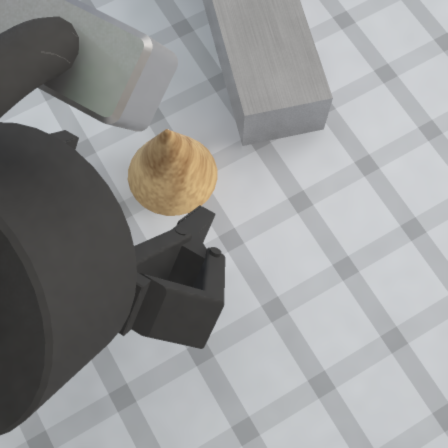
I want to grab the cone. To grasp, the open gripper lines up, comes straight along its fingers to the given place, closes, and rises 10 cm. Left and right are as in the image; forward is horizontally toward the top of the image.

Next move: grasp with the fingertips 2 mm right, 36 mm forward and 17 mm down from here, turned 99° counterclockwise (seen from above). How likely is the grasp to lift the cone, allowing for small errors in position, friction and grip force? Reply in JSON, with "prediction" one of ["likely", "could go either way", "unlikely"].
{"prediction": "unlikely"}
